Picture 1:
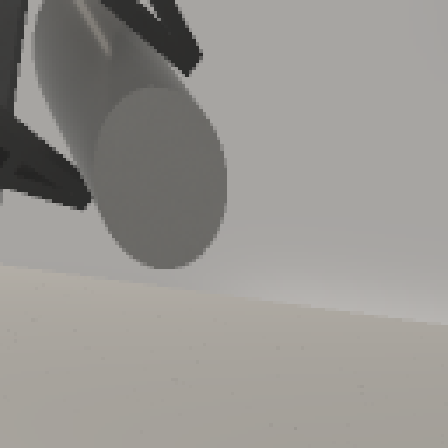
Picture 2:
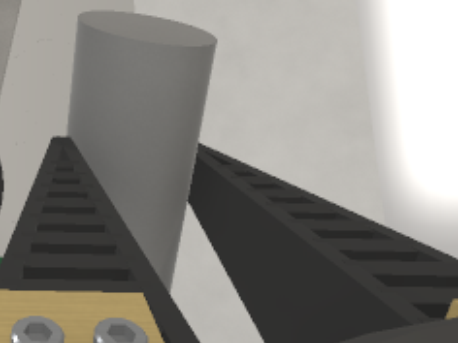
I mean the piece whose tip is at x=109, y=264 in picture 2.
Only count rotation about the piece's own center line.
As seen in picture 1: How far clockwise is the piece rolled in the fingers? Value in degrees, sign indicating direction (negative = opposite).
23

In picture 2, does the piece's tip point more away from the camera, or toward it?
away

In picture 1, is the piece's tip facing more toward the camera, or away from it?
toward

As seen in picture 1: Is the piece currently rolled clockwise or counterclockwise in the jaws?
clockwise

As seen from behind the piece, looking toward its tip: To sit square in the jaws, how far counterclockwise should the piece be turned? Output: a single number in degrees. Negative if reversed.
-23
